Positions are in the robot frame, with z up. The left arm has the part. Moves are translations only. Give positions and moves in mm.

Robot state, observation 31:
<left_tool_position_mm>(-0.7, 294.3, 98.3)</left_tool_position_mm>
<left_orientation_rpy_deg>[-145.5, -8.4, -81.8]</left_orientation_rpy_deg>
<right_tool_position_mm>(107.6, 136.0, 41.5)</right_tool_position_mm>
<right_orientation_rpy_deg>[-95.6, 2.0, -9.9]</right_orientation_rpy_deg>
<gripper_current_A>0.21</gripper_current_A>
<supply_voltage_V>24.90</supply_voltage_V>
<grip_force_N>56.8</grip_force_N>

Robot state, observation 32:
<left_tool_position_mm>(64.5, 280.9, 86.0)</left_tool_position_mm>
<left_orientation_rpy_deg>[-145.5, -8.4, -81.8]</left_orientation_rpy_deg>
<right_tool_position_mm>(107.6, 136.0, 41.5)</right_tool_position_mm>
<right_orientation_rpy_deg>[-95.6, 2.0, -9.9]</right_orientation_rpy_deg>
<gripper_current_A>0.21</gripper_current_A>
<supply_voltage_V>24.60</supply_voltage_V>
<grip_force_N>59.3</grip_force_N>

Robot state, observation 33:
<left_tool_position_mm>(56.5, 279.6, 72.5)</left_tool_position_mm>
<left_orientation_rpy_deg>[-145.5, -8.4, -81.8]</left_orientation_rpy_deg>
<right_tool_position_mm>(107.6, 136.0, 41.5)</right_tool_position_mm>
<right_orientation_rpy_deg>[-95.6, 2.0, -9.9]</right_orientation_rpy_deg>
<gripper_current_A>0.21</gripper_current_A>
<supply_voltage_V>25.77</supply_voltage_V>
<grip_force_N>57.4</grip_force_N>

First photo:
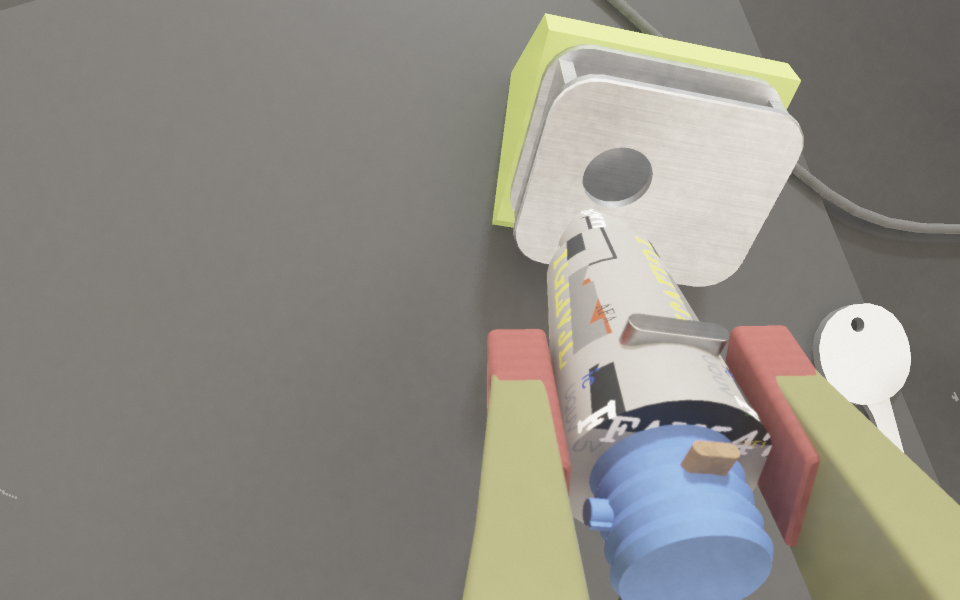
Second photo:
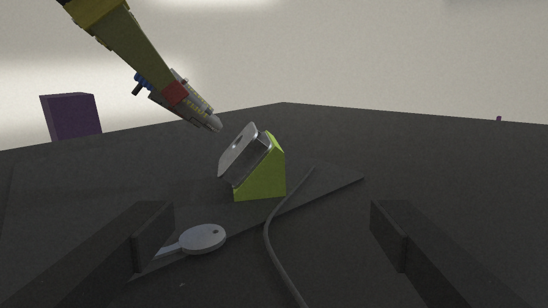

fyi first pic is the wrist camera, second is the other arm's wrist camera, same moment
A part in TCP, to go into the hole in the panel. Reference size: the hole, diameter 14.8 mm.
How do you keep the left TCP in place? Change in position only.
(0.0, 0.0, 0.0)
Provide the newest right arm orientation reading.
[-95.6, 2.0, -9.9]
